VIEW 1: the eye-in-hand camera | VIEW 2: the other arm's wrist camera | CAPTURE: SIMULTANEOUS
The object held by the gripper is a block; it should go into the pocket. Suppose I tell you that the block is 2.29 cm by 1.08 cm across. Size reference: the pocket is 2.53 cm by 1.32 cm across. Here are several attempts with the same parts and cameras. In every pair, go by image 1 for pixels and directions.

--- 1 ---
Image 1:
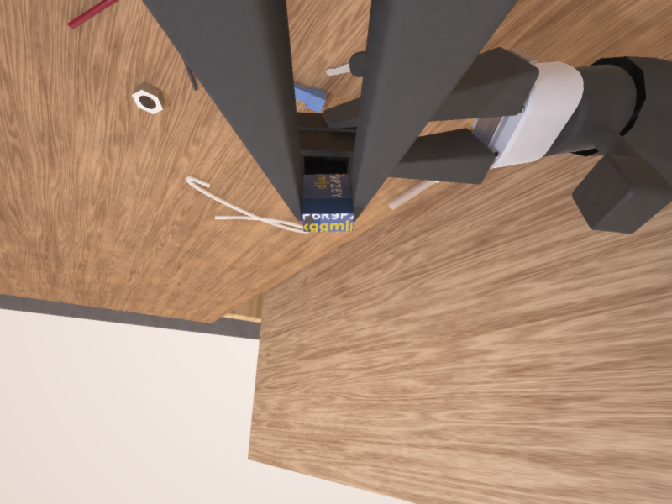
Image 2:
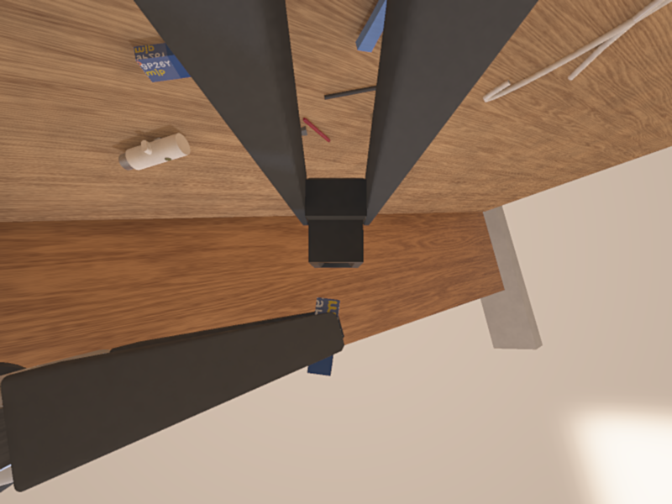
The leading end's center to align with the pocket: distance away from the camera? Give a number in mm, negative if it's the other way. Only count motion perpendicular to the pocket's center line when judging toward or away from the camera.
+3
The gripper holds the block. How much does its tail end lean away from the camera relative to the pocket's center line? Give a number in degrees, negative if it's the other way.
-7
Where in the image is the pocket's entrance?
(326, 169)
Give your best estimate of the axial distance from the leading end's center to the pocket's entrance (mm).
17 mm

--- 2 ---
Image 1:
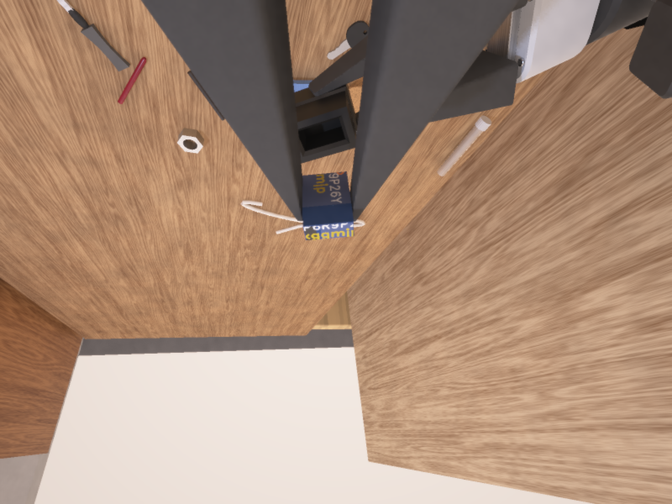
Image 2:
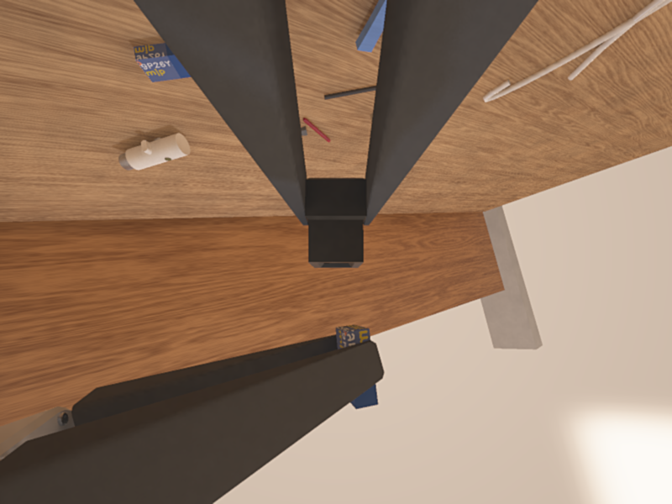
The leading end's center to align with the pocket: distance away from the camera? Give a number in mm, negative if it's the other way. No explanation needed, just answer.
-7
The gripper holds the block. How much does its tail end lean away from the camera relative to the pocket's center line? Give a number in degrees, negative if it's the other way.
+6
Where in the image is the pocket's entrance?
(321, 137)
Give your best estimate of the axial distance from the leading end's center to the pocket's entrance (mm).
31 mm

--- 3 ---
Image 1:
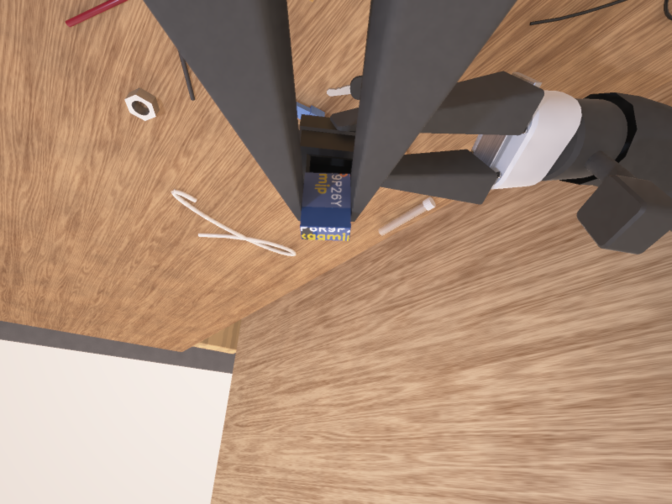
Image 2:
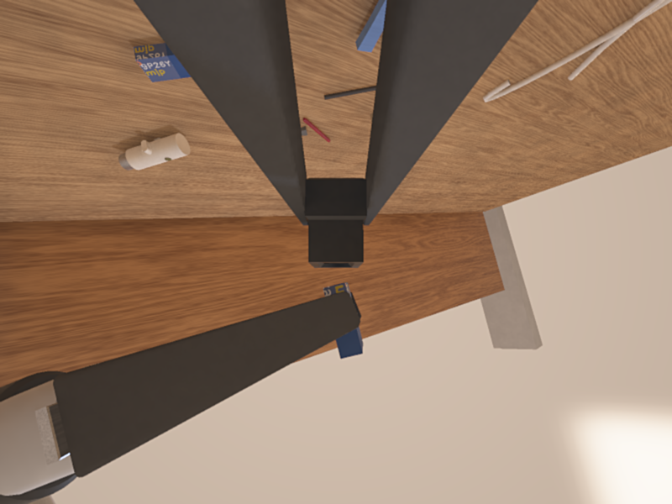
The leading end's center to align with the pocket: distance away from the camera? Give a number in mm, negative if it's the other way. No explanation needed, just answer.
0
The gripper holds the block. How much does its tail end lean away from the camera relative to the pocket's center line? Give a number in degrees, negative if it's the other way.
+14
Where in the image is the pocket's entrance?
(332, 171)
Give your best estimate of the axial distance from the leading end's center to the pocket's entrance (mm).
10 mm

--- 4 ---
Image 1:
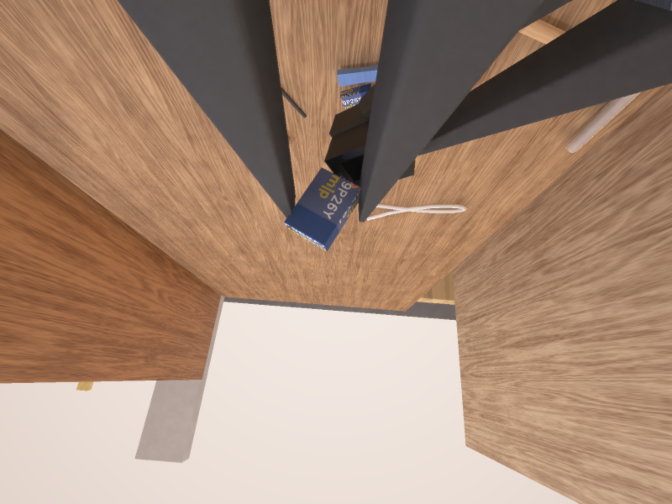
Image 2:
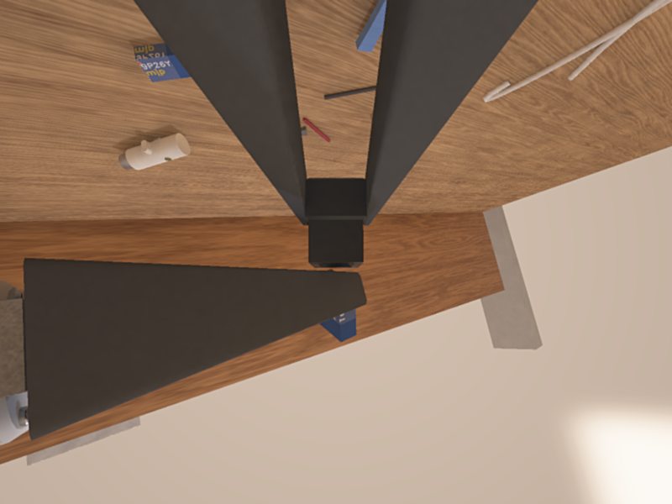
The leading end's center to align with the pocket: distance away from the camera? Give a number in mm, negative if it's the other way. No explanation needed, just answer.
-8
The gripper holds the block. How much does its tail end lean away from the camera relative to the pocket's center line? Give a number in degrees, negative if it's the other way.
+20
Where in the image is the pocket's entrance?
(368, 168)
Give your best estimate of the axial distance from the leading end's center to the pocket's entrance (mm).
5 mm

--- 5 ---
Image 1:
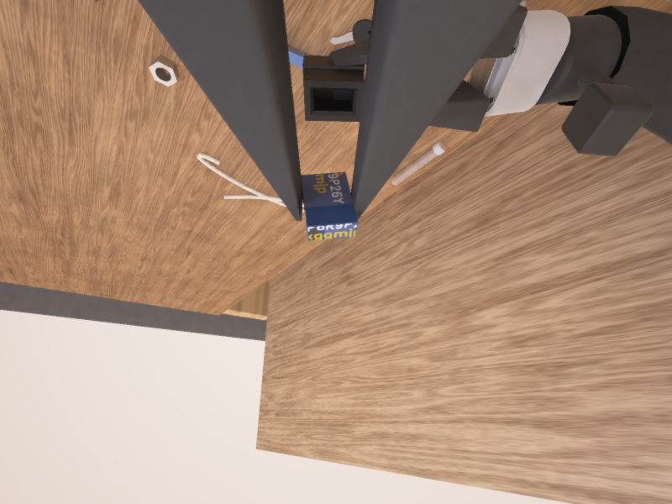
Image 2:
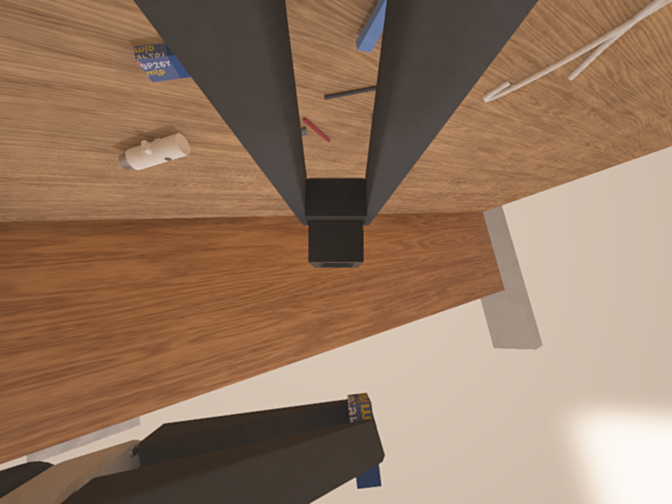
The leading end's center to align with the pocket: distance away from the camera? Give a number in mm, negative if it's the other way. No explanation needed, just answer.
-11
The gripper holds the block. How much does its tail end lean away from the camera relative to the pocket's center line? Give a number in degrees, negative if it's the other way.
+6
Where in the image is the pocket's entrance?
(333, 102)
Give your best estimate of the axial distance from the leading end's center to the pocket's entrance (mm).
66 mm
